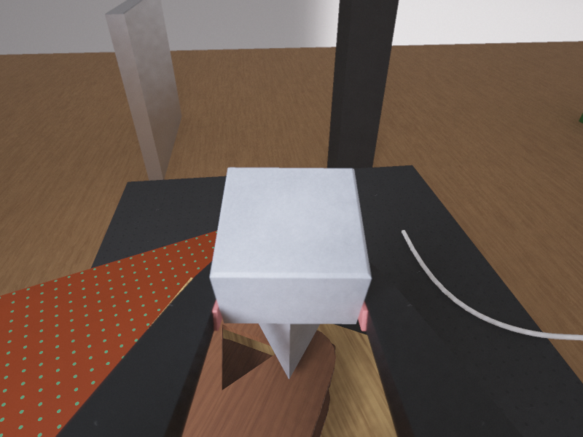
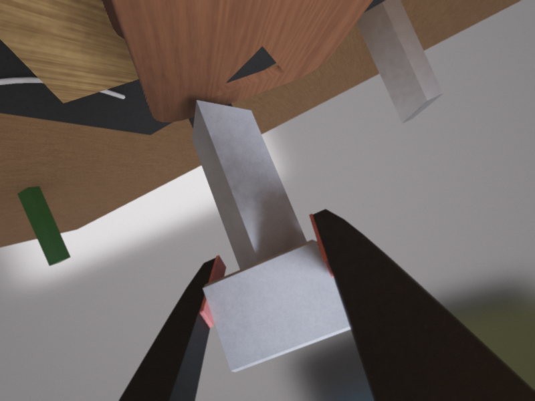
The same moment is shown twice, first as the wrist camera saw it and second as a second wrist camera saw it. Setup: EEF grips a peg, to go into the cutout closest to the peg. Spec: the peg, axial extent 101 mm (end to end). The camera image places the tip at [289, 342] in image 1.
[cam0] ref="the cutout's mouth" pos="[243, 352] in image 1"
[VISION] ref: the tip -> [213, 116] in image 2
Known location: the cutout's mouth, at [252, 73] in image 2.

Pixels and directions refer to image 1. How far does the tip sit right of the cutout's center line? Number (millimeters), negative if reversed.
24

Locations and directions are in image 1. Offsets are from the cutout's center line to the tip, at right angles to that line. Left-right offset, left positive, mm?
-24 mm
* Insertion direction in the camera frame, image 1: [-0.01, 0.79, 0.61]
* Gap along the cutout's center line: 9 mm
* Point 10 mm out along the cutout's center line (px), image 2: [261, 94]

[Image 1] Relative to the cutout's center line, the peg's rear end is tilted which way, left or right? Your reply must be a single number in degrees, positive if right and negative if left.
-1

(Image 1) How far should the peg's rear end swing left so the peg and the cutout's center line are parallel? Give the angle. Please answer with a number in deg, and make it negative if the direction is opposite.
-1
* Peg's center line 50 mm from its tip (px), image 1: [289, 295]
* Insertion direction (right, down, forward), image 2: [-0.41, -0.91, 0.01]
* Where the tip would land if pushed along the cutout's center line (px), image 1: [289, 352]

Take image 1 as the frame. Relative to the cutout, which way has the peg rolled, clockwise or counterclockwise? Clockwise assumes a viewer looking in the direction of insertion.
Counterclockwise

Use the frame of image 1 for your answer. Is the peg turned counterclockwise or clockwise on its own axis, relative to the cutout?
Counterclockwise
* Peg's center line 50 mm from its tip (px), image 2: [252, 216]
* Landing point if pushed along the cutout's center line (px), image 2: [205, 98]

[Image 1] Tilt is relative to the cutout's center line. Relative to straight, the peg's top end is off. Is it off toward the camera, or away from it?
toward

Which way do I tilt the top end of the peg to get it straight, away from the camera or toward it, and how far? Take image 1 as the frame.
Away from the camera, 12 degrees

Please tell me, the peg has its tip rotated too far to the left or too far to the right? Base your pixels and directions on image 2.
Too far to the right.

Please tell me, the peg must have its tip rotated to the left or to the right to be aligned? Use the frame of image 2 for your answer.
To the left.

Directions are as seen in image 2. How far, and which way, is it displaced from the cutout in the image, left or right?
24 mm left
